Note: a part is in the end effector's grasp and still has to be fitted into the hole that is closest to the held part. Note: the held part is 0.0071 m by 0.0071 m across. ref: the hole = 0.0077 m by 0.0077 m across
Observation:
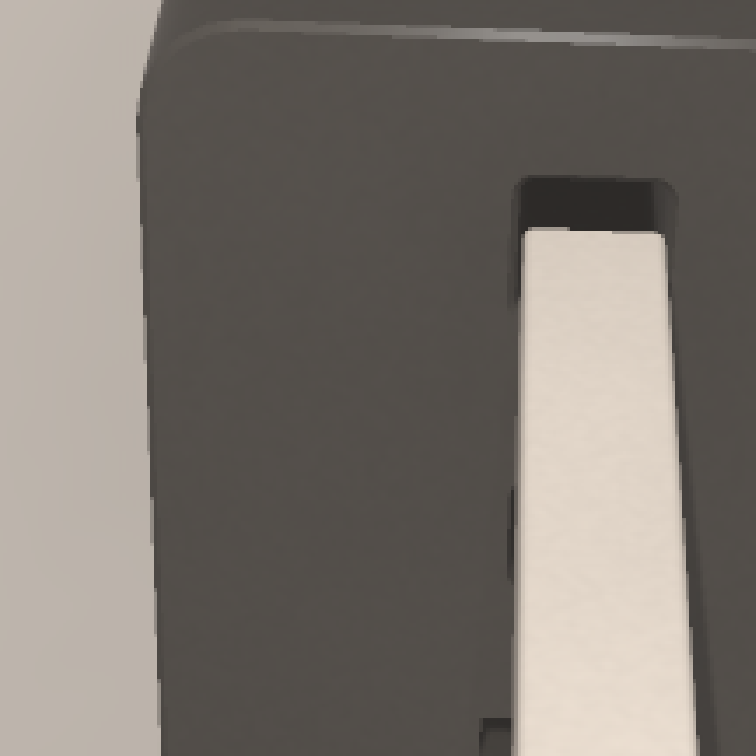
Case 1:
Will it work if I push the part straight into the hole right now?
Yes. It's lined up and straight, so push it straight in.

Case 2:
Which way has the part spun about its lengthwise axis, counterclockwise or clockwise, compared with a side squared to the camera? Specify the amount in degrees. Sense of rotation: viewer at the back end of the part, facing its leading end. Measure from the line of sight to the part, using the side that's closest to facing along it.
clockwise, 5°
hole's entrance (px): (591, 252)
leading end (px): (591, 295)
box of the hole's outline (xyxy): [514, 180, 671, 322]
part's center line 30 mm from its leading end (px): (598, 630)
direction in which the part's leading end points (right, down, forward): [0.03, -0.64, 0.77]
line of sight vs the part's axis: 28°
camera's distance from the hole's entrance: 16.0 cm

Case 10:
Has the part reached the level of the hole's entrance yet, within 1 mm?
no
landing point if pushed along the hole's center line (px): (590, 249)
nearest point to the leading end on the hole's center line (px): (592, 299)
